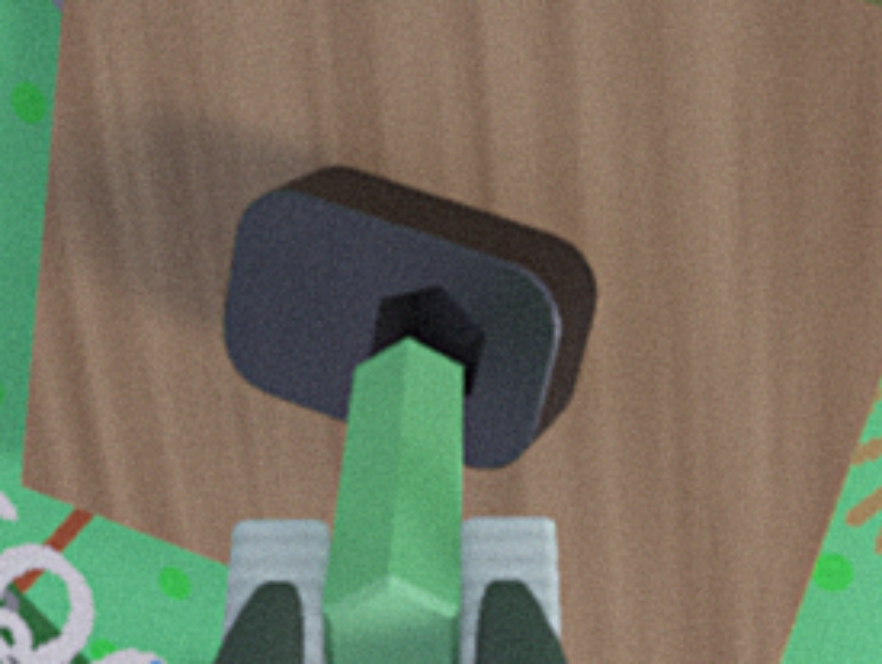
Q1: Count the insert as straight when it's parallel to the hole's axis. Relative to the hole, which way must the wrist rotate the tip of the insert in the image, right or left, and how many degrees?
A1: Right, 20 degrees
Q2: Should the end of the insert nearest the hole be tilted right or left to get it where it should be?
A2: right
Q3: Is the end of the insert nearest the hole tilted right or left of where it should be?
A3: left
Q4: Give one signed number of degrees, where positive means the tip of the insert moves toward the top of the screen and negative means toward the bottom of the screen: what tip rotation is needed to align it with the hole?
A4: -5
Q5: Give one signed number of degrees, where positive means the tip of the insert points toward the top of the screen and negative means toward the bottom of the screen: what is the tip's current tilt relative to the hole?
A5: 5
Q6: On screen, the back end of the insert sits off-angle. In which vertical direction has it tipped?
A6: Down
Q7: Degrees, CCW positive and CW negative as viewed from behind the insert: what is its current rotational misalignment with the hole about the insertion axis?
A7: 13°
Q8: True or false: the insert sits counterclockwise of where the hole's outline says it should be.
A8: True.
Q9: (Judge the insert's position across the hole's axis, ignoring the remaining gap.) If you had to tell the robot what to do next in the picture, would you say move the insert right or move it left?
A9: I'd say move it left.
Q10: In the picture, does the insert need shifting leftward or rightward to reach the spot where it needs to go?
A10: It needs shifting leftward.
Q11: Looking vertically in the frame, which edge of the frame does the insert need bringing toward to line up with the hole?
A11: The top edge
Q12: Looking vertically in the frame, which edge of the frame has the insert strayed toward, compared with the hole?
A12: The bottom edge
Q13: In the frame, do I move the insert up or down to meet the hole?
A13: up
